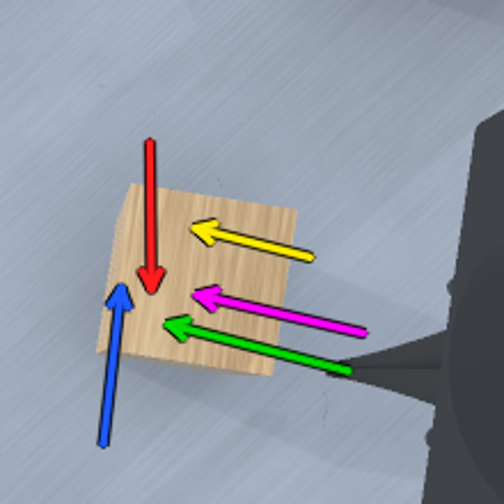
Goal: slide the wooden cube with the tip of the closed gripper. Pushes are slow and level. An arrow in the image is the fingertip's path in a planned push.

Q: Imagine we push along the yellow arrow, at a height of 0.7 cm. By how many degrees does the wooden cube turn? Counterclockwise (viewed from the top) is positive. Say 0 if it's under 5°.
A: 34
